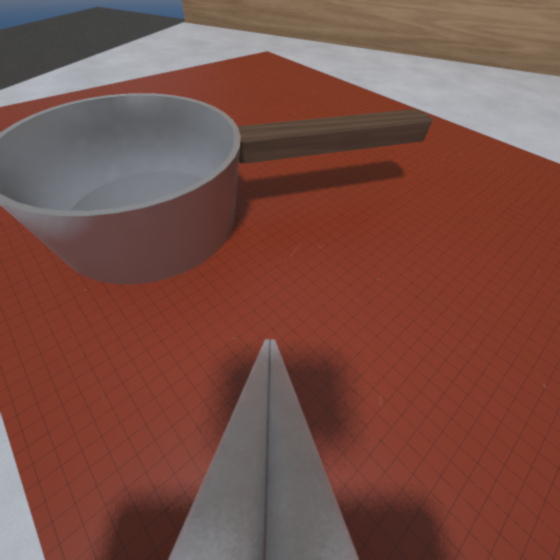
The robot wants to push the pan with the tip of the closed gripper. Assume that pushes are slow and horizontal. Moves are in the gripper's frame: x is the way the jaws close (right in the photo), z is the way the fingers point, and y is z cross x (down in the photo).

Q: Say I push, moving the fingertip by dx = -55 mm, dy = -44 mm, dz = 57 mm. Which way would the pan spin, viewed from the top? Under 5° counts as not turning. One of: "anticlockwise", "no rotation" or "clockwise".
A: no rotation

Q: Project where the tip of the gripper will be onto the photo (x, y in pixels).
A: (188, 240)

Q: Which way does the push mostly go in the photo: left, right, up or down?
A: up

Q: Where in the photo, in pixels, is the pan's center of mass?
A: (156, 190)
